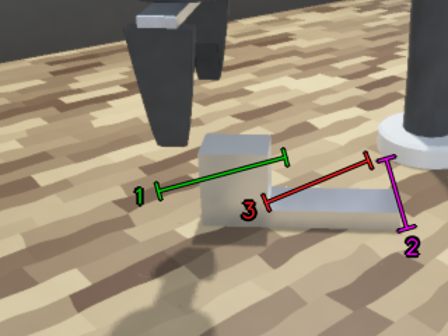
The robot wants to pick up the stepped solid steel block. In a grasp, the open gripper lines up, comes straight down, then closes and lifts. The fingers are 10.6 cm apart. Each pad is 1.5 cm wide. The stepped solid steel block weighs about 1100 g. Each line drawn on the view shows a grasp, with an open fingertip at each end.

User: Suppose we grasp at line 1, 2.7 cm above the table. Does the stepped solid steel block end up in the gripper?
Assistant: No
